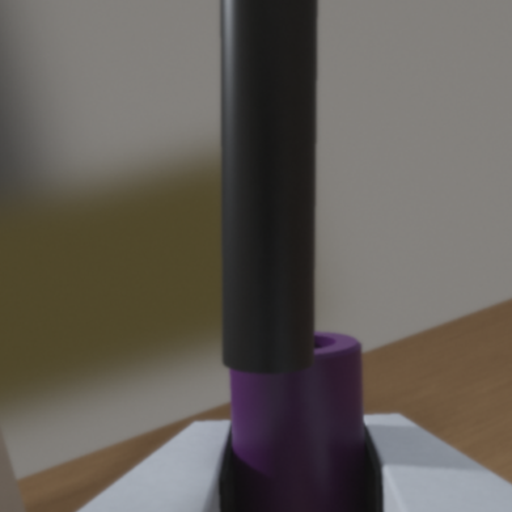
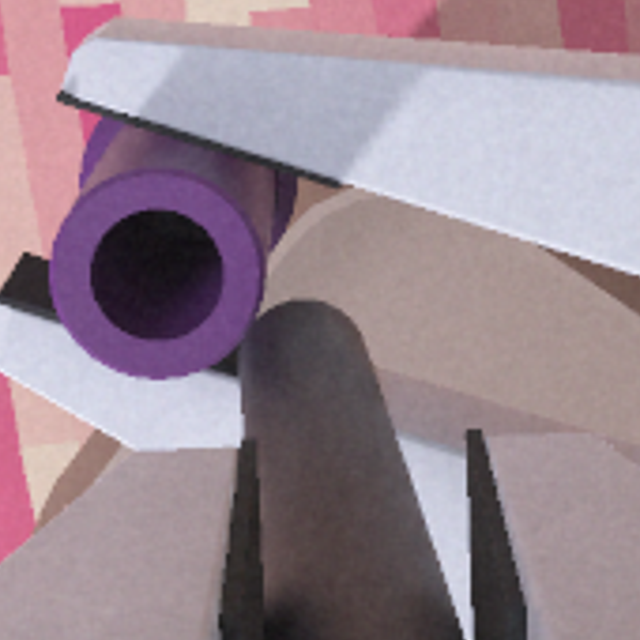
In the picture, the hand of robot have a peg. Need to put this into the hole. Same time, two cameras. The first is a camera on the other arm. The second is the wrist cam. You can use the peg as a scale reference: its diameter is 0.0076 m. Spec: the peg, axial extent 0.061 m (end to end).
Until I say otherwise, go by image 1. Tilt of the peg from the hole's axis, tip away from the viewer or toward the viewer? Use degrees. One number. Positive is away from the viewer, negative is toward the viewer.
2.5
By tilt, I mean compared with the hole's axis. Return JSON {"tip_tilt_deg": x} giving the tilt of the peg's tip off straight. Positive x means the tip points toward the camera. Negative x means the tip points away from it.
{"tip_tilt_deg": -2.5}
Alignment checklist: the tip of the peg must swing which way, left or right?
right
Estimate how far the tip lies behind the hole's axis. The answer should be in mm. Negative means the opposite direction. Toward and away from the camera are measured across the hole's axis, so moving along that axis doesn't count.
-10
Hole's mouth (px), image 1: (294, 342)
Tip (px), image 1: (268, 361)
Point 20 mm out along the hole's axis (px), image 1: (287, 128)
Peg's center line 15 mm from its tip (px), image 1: (268, 177)
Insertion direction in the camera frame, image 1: [0.04, 0.99, 0.09]
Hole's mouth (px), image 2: (157, 275)
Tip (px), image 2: (303, 362)
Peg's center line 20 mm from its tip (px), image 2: (322, 454)
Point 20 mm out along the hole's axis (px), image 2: (127, 361)
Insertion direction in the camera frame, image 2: [-0.01, -0.10, 0.99]
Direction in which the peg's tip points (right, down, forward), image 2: [-0.06, -0.08, 0.99]
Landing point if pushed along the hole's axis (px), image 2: (303, 361)
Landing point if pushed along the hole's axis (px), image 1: (268, 365)
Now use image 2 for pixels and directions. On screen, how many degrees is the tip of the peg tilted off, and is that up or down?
1.6°, down
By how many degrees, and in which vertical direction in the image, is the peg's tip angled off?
1.6° down
